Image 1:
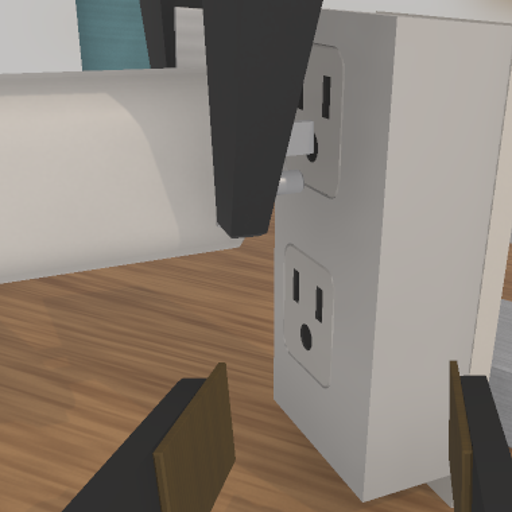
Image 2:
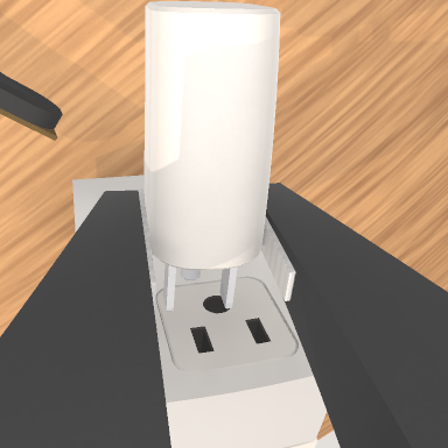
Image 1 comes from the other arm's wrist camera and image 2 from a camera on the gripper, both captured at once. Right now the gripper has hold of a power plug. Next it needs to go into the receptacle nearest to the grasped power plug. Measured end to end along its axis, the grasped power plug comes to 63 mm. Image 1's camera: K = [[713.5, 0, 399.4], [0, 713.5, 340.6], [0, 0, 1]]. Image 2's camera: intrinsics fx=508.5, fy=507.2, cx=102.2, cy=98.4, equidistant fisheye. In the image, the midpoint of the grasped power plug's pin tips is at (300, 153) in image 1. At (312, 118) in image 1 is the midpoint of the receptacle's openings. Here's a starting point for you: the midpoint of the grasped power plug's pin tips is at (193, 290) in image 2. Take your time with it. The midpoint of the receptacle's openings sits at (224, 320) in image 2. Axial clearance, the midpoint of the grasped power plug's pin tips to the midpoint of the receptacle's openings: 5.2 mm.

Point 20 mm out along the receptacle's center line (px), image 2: (232, 247)
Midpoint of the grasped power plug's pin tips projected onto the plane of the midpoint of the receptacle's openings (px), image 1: (323, 152)
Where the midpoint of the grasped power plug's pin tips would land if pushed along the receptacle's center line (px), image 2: (192, 307)

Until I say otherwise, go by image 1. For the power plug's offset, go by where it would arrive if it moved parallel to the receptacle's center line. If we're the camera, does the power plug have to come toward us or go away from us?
away from us

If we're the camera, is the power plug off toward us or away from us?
toward us
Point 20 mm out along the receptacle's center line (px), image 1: (220, 118)
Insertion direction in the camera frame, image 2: [0.03, 0.96, 0.29]

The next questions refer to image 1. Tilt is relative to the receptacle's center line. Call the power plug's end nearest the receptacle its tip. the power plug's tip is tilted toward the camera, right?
yes

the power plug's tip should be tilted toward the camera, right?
no

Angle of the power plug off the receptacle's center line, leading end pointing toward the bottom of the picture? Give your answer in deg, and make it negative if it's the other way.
-3

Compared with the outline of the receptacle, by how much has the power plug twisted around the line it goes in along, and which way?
Clockwise, 5°.

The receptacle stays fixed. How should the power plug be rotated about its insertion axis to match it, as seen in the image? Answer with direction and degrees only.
counterclockwise 5 degrees
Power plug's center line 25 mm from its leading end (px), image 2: (201, 189)
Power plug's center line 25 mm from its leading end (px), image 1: (179, 164)
